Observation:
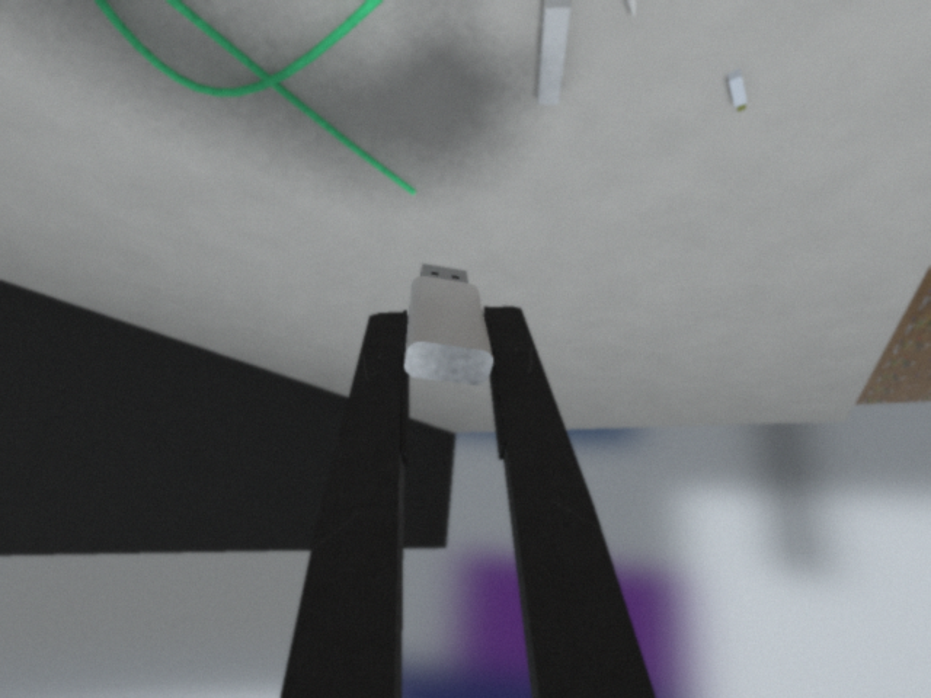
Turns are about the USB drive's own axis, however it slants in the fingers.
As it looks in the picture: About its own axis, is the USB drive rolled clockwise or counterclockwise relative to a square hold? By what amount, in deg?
Clockwise, 13 degrees
